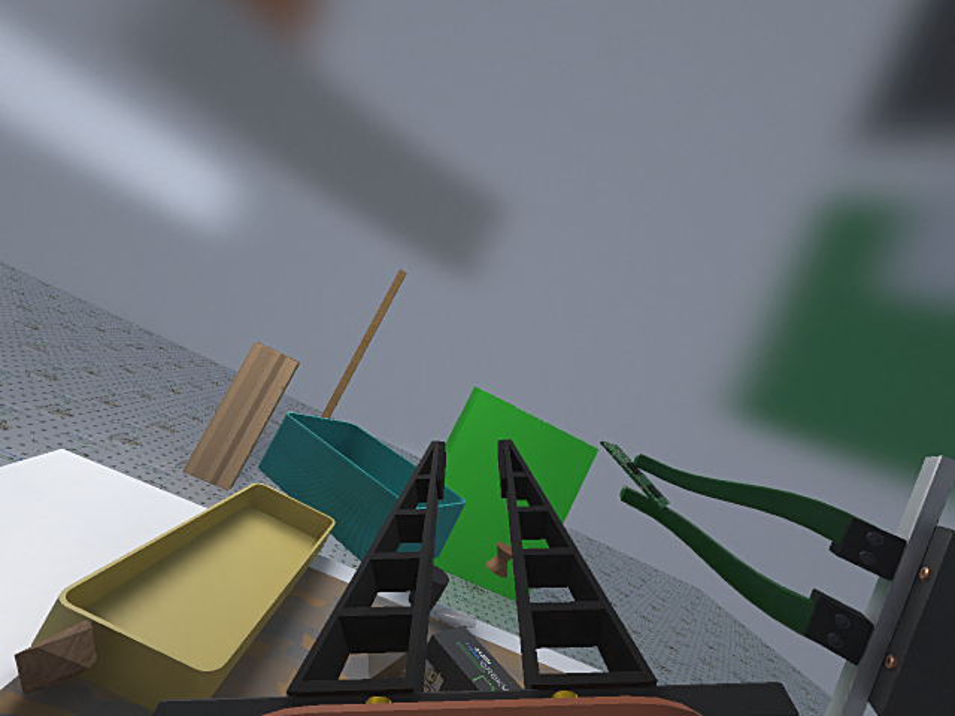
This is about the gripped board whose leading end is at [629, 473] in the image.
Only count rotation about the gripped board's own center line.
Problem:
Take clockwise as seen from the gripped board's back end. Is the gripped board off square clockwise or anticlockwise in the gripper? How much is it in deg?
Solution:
24 degrees anticlockwise
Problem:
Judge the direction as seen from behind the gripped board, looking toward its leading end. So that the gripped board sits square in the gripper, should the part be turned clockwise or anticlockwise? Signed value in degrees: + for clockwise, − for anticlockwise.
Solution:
24
